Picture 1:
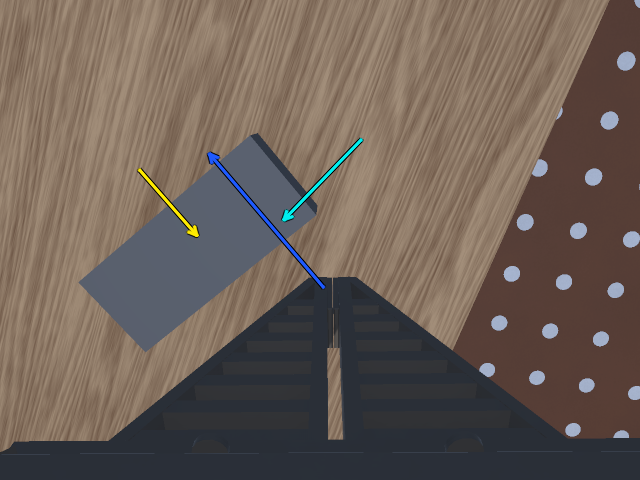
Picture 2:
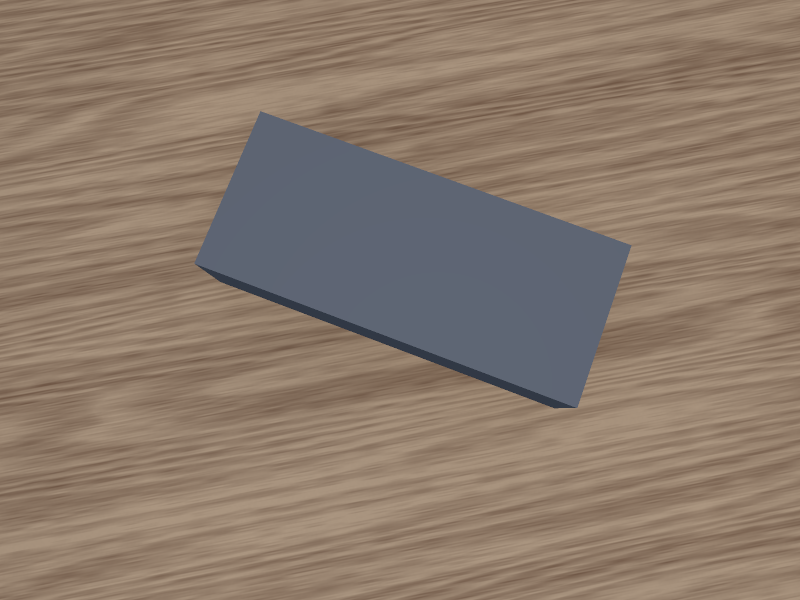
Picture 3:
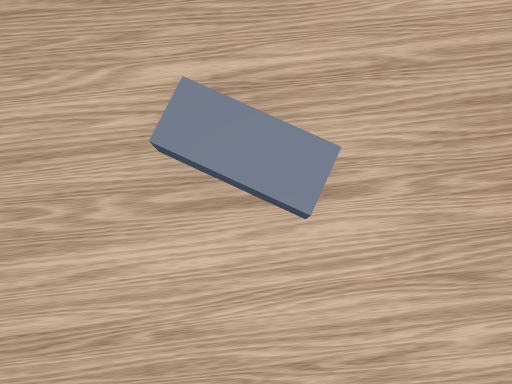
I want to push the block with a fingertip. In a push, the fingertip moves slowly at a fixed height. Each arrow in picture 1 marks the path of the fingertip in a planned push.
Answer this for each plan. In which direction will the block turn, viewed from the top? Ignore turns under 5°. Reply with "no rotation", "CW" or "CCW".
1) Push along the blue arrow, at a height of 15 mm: CCW
